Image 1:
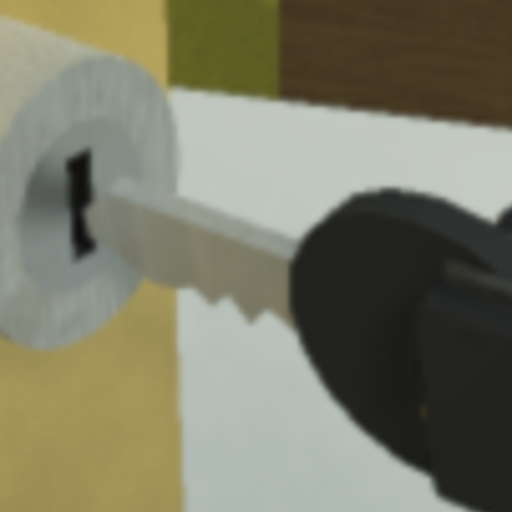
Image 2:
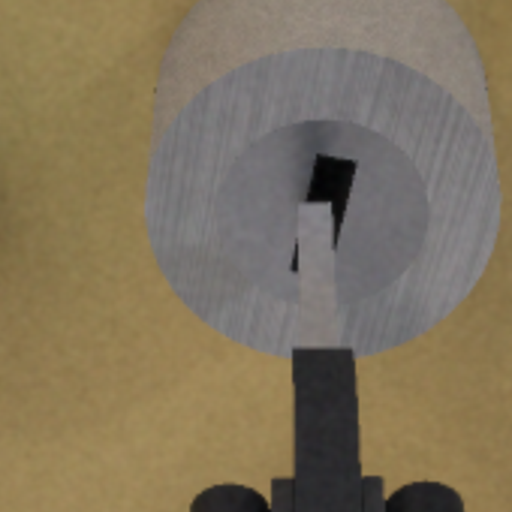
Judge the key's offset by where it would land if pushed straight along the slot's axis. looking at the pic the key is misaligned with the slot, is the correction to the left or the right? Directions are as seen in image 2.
to the right

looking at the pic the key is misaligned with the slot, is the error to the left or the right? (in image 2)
to the left

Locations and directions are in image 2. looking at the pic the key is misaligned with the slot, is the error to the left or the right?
to the left

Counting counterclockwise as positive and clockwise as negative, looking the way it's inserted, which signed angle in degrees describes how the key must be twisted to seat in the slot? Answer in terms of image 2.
-12°

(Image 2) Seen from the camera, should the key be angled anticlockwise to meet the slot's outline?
No
